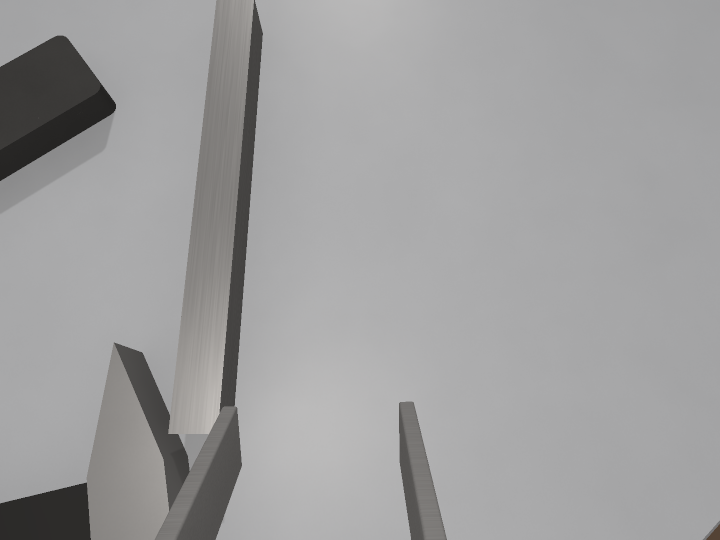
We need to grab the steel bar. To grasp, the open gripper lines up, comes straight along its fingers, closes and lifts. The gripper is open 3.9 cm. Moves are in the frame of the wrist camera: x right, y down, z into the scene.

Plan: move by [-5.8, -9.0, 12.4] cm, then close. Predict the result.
It's held firmly, and lifts cleanly.
